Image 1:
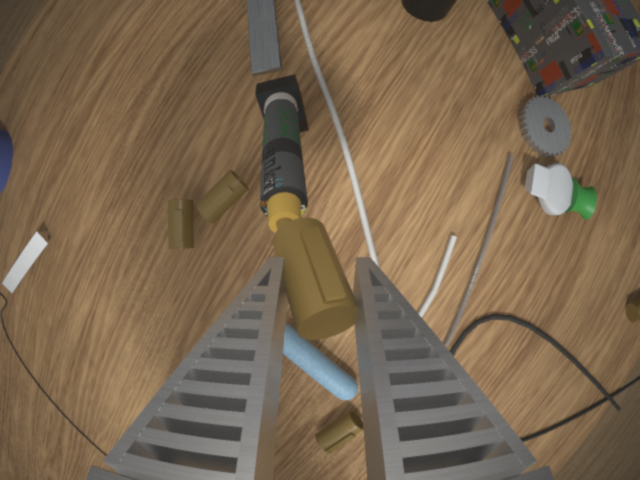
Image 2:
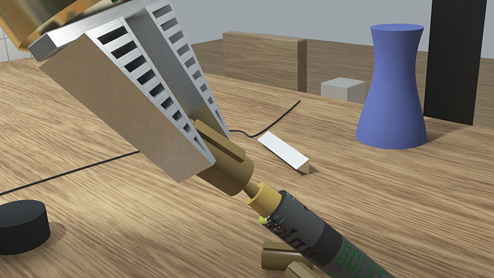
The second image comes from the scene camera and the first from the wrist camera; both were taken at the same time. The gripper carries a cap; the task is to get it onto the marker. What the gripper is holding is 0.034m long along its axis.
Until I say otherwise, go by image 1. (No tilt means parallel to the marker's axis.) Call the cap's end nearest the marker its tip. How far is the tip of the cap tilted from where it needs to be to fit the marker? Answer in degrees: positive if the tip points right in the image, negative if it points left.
-10.5°
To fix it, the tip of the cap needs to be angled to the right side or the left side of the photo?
It needs to be angled to the right side.
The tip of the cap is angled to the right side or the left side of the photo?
It is angled to the left side.
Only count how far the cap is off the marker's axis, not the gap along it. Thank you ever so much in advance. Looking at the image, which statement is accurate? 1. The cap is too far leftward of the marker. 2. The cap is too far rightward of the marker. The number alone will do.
2
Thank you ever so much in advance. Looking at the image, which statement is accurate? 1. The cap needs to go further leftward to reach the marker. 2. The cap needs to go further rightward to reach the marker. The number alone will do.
1
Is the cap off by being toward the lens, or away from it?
Toward the lens, 4.7 mm.
